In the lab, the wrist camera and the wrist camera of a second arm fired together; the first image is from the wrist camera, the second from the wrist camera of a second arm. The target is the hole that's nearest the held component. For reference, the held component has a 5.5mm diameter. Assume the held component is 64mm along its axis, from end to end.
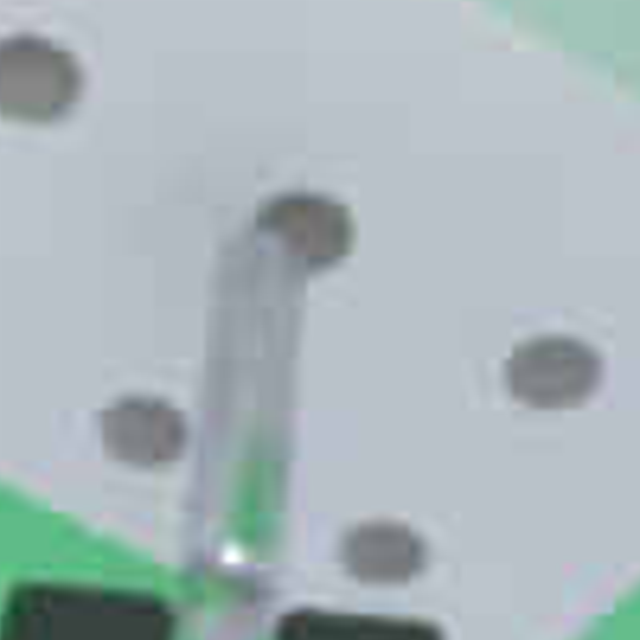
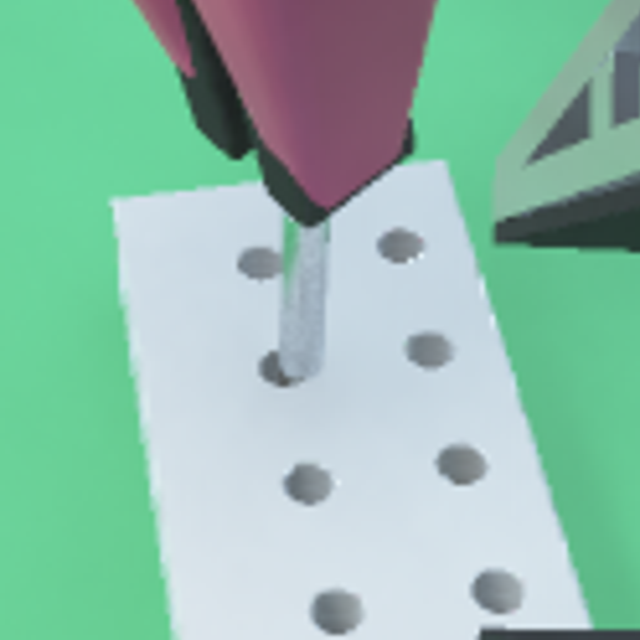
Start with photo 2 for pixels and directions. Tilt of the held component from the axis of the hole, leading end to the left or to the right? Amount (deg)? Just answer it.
0°
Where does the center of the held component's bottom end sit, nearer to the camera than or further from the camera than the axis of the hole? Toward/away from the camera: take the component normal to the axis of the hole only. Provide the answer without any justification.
nearer
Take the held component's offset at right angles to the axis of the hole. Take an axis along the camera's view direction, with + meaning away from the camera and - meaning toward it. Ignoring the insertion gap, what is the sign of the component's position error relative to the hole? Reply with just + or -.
-
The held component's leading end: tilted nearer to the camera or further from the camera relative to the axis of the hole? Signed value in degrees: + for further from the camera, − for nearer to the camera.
1
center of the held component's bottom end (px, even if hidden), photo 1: [261, 263]
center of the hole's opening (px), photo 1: [302, 236]
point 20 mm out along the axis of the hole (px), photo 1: [291, 457]
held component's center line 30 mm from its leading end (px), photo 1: [226, 613]
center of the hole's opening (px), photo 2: [284, 367]
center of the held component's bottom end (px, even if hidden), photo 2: [301, 365]
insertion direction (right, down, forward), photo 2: [0.05, 0.62, 0.79]
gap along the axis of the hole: 1.8 mm
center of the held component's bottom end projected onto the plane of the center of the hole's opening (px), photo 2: [301, 374]
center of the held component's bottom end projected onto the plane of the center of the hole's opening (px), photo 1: [262, 245]
